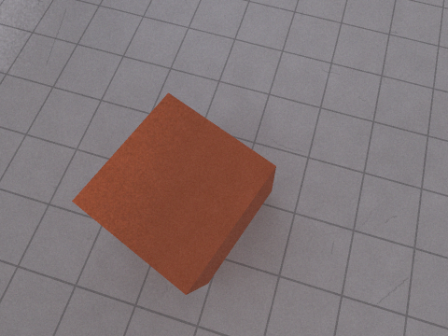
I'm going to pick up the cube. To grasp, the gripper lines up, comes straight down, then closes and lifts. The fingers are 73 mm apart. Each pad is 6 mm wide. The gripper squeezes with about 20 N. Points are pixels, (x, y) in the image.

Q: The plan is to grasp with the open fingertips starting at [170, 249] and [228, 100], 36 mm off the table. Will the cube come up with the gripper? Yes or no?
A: No
